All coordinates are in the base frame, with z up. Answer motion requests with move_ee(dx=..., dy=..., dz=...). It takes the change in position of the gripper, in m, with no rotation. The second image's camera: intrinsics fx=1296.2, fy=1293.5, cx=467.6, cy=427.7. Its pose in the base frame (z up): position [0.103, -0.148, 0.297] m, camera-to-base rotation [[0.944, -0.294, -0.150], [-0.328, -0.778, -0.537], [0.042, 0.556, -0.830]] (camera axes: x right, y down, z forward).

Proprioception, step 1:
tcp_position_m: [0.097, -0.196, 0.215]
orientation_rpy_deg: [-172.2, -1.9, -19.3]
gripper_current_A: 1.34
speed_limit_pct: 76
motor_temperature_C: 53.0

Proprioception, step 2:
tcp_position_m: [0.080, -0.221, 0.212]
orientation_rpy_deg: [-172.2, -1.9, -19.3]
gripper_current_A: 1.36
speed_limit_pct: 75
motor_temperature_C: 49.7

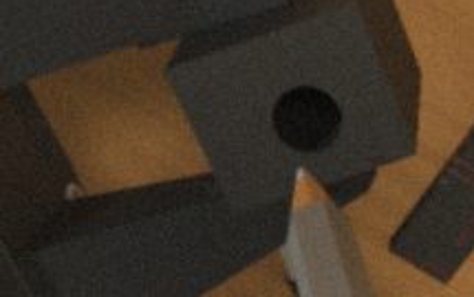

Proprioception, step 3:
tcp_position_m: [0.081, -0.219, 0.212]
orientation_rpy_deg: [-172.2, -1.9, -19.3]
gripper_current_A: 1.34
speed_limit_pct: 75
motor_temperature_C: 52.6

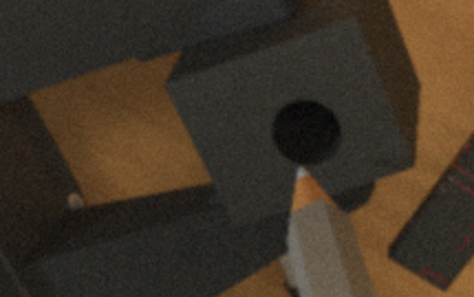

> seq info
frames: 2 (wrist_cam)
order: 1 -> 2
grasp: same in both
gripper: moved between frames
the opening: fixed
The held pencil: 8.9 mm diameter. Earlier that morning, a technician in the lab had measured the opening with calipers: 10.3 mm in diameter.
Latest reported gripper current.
1.34 A

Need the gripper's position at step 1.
[0.097, -0.196, 0.215]

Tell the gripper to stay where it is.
move_ee(dx=0.000, dy=0.000, dz=0.000)
